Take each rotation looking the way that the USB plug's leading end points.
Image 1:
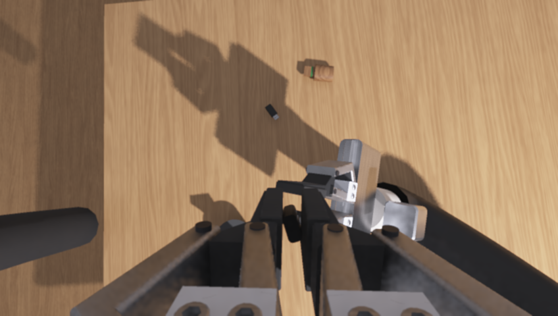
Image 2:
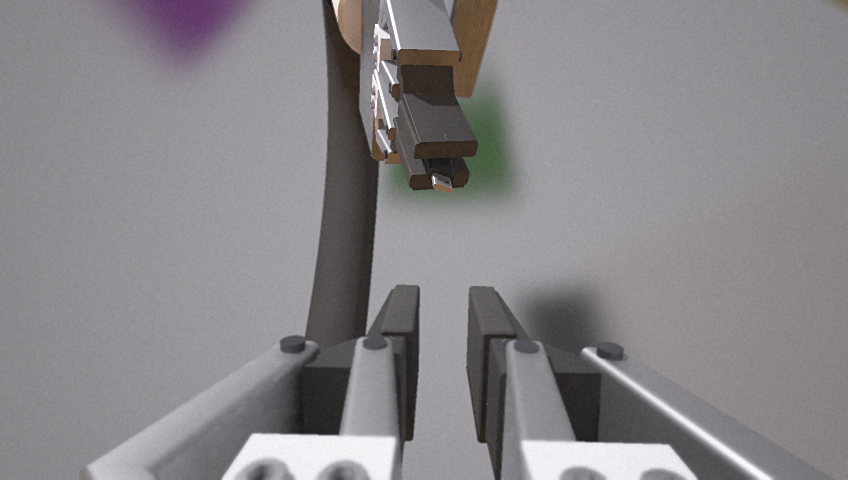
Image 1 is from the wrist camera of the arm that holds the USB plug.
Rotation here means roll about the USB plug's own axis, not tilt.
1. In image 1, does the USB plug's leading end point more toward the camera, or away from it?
Away

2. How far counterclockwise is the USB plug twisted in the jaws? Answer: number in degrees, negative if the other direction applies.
18
